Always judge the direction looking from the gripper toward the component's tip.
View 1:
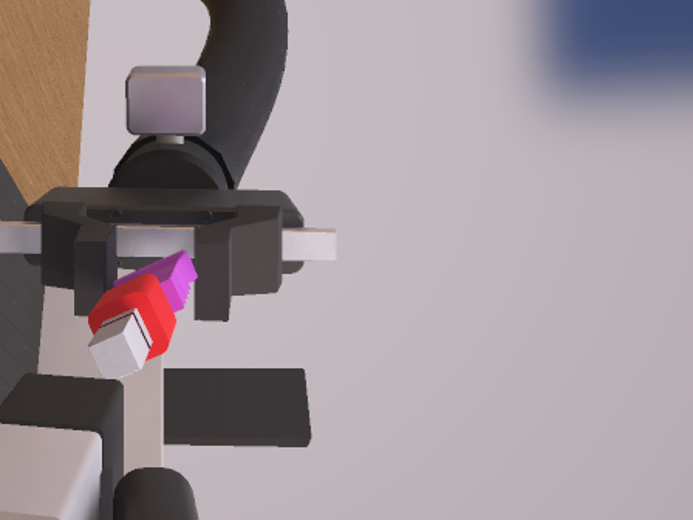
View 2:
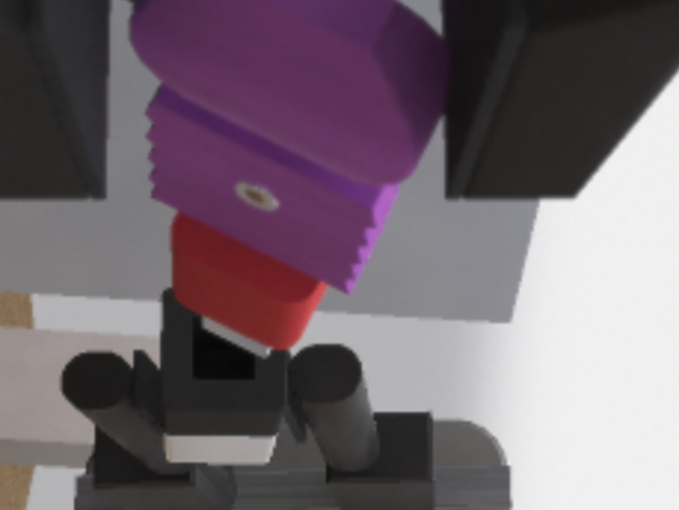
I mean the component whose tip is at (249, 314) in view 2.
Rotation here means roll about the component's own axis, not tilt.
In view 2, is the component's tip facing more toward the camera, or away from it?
away
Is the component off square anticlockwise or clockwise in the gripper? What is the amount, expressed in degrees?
clockwise, 26 deg
